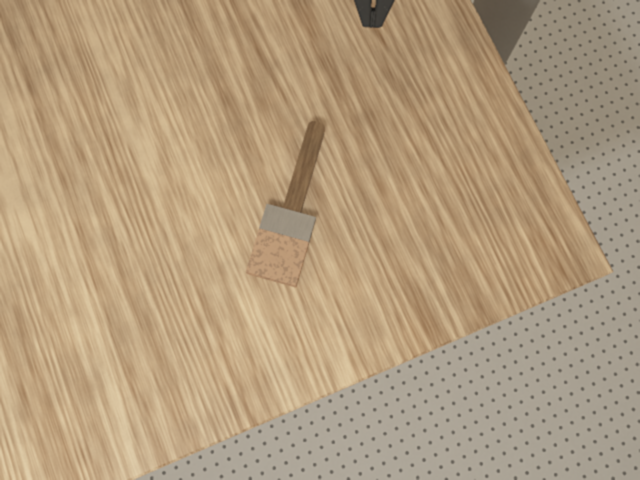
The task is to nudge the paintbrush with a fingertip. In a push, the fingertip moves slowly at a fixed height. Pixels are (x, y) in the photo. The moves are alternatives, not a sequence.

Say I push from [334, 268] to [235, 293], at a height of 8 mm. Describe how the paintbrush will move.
It slides, and turns clockwise by about 25° (seen from above).

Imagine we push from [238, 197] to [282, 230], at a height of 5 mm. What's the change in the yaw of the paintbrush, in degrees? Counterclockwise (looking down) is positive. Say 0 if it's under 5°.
15

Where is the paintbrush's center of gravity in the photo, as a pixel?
[290, 216]

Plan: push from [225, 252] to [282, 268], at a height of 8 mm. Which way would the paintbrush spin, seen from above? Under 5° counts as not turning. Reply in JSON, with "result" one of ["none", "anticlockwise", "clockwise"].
{"result": "anticlockwise"}

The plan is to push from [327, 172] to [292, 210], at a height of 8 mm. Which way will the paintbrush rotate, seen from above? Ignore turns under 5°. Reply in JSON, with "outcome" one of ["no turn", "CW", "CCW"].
{"outcome": "CCW"}

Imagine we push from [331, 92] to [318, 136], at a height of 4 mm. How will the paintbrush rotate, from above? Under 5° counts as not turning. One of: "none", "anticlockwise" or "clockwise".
none

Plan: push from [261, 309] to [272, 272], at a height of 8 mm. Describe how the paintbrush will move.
It slides along with almost no turn.

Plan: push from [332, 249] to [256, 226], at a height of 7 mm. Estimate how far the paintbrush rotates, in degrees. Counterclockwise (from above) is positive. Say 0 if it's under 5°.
-37

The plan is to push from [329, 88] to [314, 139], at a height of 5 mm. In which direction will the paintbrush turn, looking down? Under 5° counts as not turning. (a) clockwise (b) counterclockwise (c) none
c

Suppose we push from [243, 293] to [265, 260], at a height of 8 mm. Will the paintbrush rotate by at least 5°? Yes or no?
No
